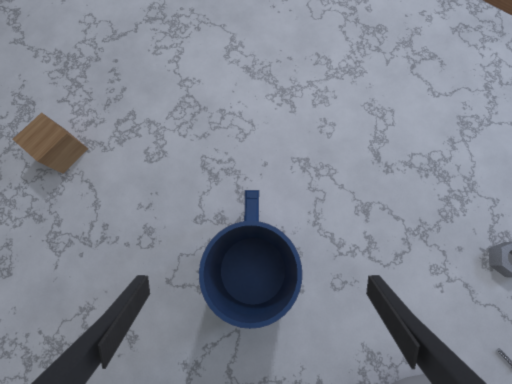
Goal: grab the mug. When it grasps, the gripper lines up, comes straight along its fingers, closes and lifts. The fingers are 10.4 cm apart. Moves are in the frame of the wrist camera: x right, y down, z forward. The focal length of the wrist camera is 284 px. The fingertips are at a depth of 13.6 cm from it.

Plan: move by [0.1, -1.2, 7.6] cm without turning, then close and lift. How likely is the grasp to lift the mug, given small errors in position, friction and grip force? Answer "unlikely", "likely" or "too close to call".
too close to call

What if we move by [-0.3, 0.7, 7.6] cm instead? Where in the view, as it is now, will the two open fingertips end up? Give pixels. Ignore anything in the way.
[182, 261] and [322, 261]

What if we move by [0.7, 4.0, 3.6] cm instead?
[183, 331] and [355, 331]

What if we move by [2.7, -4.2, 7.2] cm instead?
[222, 195] and [364, 195]

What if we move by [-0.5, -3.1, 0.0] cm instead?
[138, 219] and [355, 219]
